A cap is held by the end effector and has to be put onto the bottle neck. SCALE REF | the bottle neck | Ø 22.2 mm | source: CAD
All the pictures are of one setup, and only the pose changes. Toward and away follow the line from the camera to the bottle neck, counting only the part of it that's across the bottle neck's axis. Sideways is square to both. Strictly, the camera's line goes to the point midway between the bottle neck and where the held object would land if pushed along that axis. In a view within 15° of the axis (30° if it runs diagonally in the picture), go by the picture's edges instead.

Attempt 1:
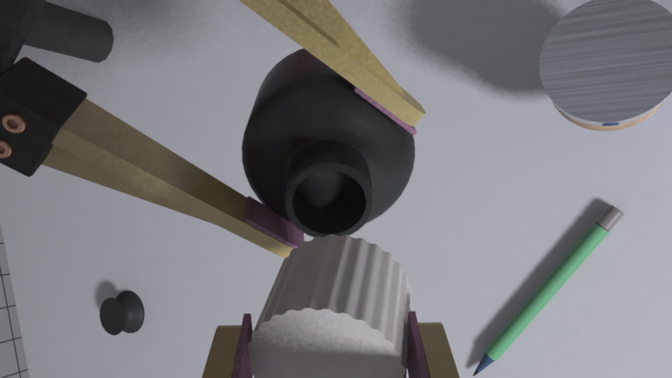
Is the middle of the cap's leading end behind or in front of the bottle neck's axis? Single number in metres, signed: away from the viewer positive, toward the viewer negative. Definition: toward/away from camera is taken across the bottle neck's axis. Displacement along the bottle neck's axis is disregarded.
0.0079
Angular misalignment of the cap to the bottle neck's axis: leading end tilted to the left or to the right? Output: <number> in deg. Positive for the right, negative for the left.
11
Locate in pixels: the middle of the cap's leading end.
(343, 290)
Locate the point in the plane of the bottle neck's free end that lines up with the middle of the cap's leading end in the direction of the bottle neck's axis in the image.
(340, 229)
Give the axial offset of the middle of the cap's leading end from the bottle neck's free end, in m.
0.0233 m

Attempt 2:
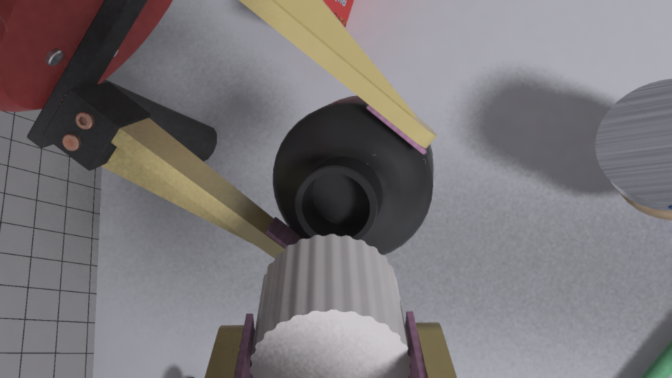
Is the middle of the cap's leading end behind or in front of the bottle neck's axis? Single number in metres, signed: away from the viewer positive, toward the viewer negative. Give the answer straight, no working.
0.0074
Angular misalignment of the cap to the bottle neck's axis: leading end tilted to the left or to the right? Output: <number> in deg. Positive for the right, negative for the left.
-17
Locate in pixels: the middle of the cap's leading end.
(329, 289)
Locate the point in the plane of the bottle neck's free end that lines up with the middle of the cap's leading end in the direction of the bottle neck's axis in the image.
(349, 245)
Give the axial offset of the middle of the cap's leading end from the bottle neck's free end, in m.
0.0276 m

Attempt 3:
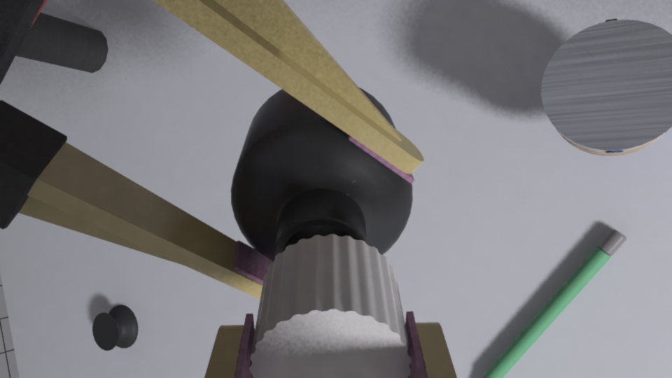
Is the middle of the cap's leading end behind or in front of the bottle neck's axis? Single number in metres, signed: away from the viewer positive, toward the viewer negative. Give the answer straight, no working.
0.0003
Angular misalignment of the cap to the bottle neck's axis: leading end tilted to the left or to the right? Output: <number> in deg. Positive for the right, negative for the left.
0
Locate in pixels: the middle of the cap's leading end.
(330, 290)
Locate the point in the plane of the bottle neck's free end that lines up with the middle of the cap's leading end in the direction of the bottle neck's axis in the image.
(329, 258)
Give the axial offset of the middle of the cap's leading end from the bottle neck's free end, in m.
0.0111 m

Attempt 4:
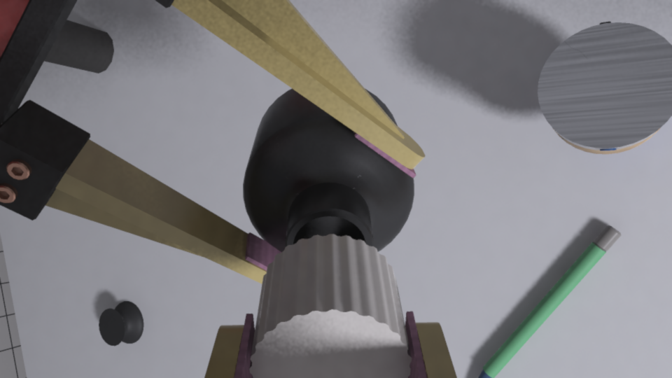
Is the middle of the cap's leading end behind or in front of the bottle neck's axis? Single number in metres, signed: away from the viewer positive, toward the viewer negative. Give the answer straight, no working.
-0.0026
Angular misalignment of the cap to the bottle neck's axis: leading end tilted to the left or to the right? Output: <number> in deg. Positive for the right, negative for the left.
0
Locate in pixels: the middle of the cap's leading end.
(329, 289)
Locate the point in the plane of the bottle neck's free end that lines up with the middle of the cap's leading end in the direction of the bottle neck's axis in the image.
(329, 238)
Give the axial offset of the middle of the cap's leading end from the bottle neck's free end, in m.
0.0192 m

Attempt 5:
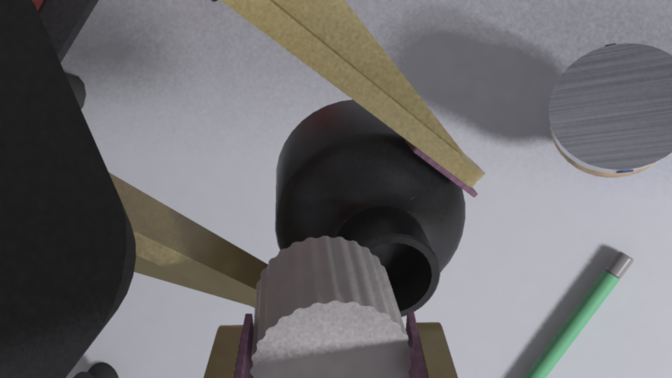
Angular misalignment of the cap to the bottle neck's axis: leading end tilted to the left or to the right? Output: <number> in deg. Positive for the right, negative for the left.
0
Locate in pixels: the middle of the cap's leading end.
(323, 294)
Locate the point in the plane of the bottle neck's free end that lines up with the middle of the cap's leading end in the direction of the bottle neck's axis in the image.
(323, 294)
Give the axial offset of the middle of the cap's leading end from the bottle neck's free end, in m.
0.0001 m
